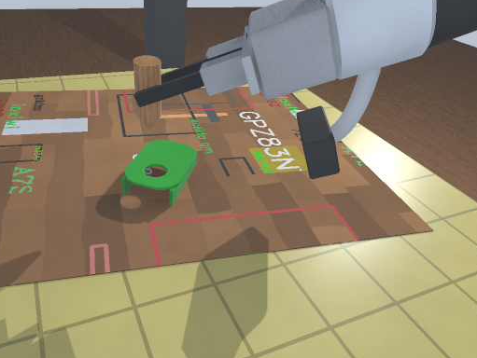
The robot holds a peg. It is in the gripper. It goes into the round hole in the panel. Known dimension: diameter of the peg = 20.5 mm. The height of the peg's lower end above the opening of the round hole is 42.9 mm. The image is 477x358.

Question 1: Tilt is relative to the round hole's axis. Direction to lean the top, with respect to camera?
Away from the camera.
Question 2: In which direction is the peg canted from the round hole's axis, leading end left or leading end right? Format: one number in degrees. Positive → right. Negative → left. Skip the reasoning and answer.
+0.9
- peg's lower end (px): (149, 127)
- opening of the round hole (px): (155, 170)
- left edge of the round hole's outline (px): (143, 170)
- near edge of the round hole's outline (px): (155, 176)
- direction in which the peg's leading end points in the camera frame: [-0.06, 0.71, 0.70]
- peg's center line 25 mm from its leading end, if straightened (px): (148, 99)
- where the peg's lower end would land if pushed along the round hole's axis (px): (150, 169)
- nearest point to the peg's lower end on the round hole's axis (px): (154, 128)
